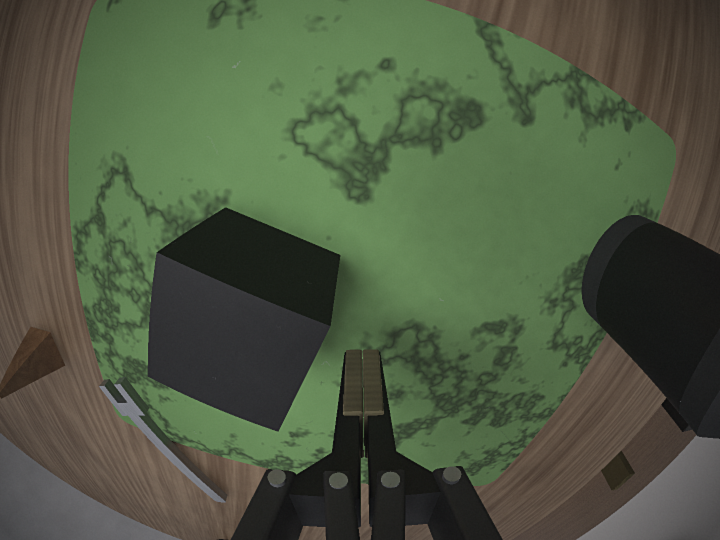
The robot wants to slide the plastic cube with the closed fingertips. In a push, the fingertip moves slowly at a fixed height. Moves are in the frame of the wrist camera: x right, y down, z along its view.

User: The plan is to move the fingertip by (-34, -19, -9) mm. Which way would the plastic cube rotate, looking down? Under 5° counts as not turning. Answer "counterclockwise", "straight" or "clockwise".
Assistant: counterclockwise

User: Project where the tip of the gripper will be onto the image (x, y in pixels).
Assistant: (270, 329)
